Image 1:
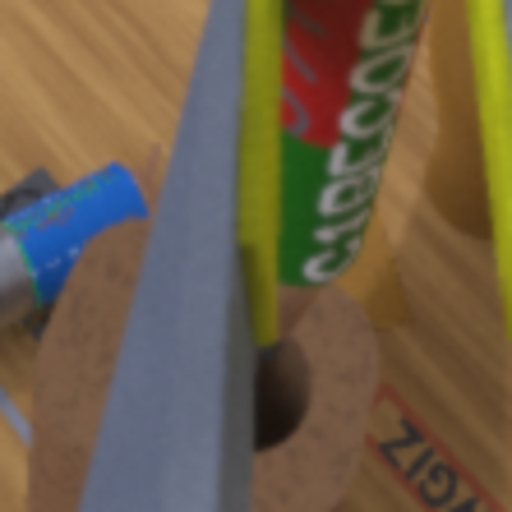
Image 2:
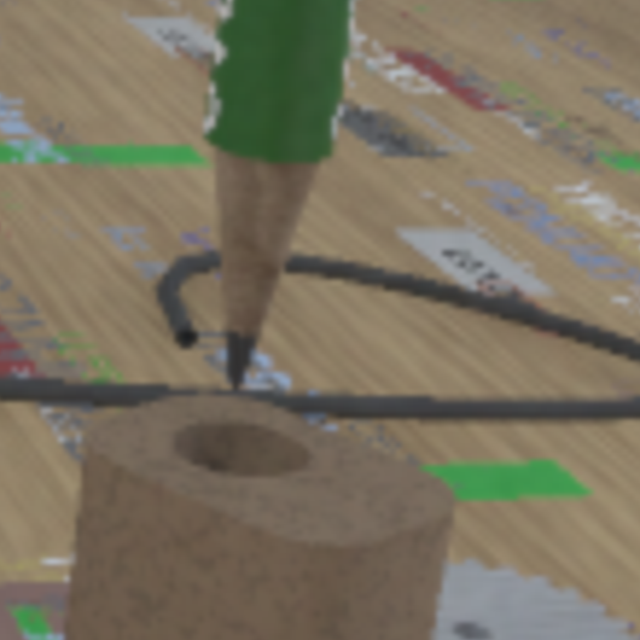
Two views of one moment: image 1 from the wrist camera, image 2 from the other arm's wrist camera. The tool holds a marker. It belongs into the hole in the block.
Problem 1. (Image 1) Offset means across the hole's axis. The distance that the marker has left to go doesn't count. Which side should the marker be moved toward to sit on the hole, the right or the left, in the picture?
left

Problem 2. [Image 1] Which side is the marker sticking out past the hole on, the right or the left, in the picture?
right
